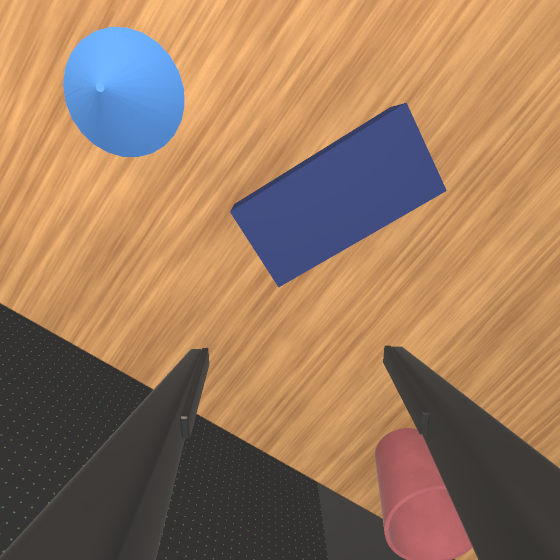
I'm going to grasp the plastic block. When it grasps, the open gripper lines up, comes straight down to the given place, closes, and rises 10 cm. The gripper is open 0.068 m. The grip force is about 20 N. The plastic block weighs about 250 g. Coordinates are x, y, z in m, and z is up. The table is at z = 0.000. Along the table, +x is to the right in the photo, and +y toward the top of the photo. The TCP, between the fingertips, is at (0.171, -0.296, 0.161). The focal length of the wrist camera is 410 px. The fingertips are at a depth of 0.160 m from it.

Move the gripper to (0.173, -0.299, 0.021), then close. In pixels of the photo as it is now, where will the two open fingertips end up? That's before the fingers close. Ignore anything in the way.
(239, 261) and (333, 261)

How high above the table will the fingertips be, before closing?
0.021 m

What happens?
It slips out as the fingers close.

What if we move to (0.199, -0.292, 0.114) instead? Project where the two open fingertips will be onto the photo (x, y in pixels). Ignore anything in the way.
(278, 300) and (414, 299)

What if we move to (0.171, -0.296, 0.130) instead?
(218, 322) and (365, 320)

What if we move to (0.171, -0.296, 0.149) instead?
(213, 341) and (375, 339)

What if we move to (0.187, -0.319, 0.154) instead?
(251, 395) and (410, 392)

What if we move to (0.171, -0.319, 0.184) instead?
(203, 446) and (394, 442)

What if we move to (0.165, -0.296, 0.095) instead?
(214, 294) and (339, 293)

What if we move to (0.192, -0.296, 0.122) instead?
(263, 314) and (403, 312)

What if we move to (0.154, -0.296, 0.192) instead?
(141, 404) and (355, 400)
